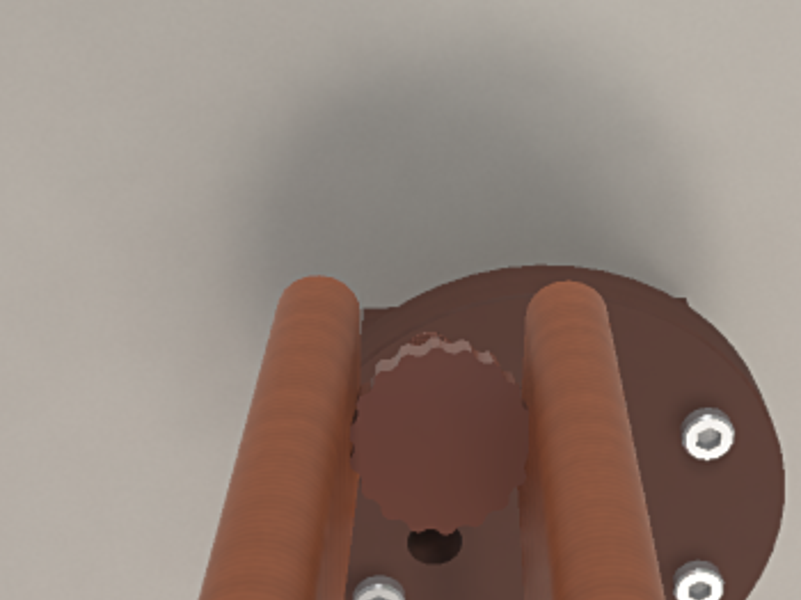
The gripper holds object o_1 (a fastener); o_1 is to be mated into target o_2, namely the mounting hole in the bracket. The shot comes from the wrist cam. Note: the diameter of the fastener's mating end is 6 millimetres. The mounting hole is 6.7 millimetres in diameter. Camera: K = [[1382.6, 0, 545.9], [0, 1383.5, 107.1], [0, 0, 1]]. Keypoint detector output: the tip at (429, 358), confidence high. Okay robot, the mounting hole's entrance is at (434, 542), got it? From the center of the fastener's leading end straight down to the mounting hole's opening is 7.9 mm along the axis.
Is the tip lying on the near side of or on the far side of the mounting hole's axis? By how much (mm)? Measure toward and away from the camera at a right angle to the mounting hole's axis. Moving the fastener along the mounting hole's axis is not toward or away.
30.5 mm to the near side
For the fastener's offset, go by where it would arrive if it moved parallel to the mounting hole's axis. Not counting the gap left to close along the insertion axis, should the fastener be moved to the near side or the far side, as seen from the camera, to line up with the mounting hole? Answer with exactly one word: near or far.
far
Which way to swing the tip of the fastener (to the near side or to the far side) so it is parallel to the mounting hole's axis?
Near side
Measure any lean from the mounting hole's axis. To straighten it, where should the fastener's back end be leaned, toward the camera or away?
It should be leaned away from the camera.
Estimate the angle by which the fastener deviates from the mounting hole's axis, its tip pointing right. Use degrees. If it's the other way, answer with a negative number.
-1
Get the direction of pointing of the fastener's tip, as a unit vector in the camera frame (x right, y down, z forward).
[-0.11, 0.03, 0.99]
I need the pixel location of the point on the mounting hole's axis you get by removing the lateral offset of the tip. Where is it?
(435, 586)
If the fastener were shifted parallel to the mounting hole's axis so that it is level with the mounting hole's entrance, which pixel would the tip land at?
(429, 321)
